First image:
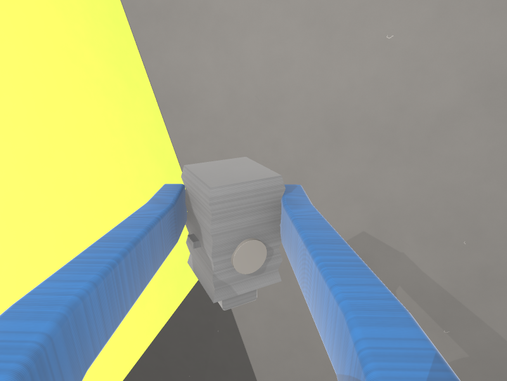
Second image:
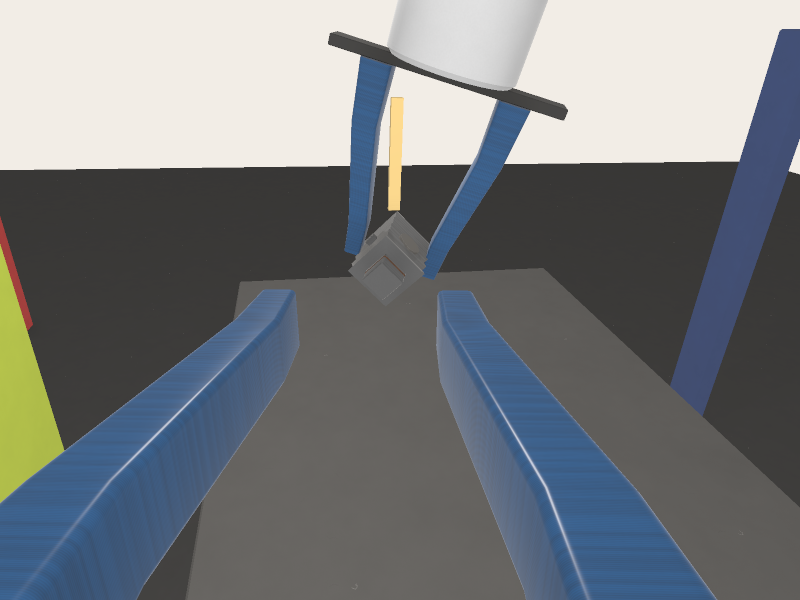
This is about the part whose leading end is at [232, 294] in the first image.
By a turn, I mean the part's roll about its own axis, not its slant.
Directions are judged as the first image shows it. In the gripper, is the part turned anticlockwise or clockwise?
anticlockwise
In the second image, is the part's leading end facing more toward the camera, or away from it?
toward
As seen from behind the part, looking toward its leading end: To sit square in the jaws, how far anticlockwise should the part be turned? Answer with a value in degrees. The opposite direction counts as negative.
-29
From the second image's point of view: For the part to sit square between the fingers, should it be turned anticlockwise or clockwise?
anticlockwise
